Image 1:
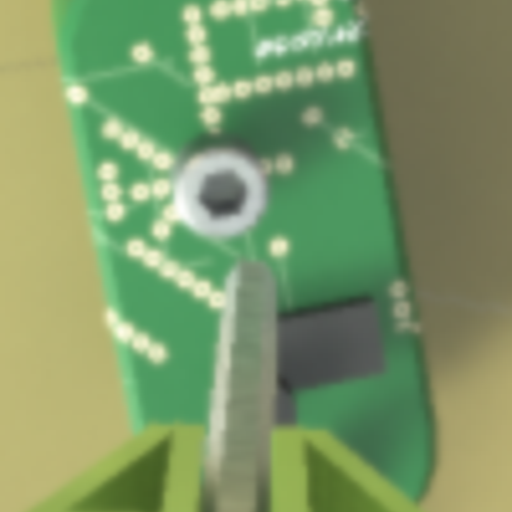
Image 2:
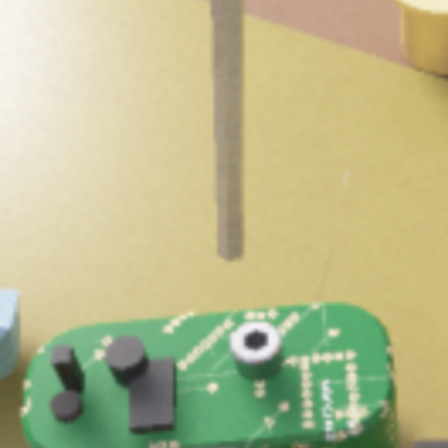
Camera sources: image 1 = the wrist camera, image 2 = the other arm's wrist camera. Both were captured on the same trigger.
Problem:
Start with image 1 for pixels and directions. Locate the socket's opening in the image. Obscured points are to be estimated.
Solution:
(223, 194)

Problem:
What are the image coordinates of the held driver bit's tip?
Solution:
(251, 281)

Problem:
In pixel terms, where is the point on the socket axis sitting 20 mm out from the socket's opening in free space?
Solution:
(252, 278)

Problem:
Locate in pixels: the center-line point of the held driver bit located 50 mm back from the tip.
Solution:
(238, 487)

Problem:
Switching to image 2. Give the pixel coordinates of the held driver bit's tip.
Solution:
(231, 253)

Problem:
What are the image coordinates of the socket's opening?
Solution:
(255, 340)

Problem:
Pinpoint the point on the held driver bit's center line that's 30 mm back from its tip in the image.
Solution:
(228, 49)

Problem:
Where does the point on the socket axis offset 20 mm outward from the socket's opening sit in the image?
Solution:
(234, 247)

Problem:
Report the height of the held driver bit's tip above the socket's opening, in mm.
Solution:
19.0 mm

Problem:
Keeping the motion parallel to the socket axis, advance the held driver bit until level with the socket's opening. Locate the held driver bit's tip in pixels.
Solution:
(251, 340)

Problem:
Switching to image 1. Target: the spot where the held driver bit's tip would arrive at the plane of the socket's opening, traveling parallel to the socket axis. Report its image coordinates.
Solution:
(223, 201)

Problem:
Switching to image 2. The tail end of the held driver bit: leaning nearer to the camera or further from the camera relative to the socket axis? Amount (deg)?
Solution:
further, 4 degrees

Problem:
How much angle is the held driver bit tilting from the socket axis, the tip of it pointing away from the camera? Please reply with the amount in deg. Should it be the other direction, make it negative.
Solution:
-4

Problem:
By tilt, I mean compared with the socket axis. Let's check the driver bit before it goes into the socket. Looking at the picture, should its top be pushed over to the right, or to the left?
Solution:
Left

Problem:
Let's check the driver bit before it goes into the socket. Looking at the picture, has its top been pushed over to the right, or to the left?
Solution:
Right
